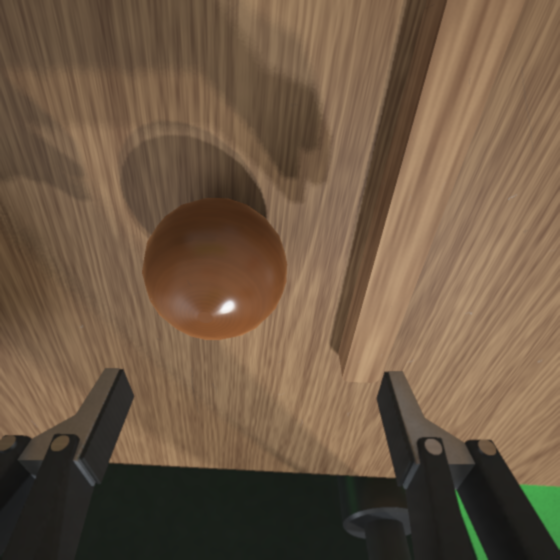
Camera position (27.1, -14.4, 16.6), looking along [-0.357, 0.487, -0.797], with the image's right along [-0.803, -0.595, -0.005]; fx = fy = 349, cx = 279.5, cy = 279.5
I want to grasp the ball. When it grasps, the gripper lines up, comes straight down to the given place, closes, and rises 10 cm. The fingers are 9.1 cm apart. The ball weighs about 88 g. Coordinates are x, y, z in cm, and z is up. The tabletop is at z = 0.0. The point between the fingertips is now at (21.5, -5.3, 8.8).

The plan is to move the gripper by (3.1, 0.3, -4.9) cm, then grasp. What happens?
It's held firmly, and lifts cleanly.
